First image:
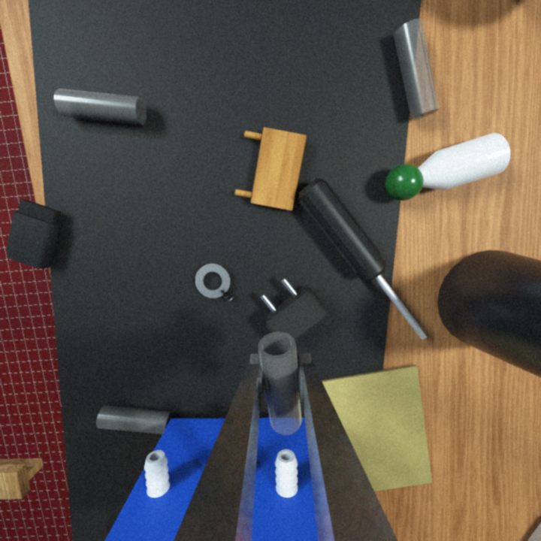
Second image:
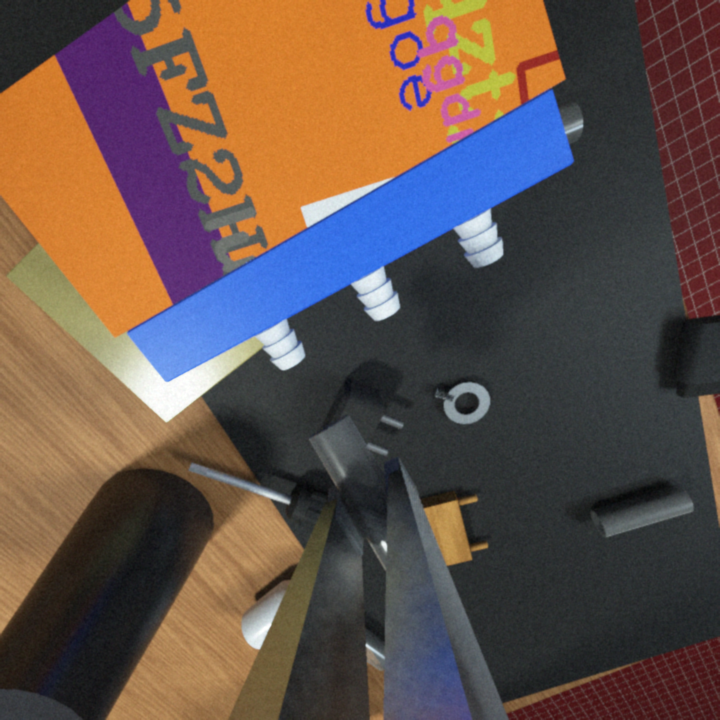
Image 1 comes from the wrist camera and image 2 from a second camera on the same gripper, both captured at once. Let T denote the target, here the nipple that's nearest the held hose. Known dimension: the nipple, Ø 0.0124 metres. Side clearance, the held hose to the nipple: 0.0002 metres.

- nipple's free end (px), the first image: [286, 455]
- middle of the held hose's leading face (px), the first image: [285, 420]
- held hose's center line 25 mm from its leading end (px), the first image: [282, 388]
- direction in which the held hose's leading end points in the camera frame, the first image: [0.10, 0.86, 0.49]
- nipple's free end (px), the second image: [293, 362]
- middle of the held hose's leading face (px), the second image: [328, 425]
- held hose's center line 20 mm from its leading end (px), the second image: [356, 474]
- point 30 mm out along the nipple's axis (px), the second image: [335, 427]
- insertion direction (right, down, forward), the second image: [-0.47, -0.82, -0.32]
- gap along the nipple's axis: 26 mm
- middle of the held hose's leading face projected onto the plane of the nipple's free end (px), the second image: [290, 367]
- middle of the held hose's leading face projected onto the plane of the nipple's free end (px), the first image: [286, 463]
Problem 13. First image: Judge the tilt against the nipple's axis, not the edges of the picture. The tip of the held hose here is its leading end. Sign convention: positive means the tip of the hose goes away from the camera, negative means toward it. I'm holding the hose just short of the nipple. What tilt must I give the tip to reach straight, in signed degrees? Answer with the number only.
-20.7
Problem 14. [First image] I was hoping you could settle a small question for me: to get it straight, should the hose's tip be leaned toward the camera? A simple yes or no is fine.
Yes
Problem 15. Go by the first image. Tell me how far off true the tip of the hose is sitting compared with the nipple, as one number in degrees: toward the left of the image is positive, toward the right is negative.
-3.6°
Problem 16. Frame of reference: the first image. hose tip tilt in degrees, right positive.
3.6
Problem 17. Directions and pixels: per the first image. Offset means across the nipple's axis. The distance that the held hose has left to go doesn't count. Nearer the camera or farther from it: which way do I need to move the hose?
Farther from it.
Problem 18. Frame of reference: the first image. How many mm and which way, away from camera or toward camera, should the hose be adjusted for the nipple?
5 mm away from the camera.
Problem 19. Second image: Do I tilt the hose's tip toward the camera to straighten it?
Yes.
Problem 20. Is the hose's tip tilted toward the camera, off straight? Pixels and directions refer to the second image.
No.
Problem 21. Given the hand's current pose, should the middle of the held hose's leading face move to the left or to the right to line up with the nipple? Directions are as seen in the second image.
right
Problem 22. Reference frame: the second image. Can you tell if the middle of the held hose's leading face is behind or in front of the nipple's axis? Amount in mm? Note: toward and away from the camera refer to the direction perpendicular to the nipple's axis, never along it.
5 mm in front
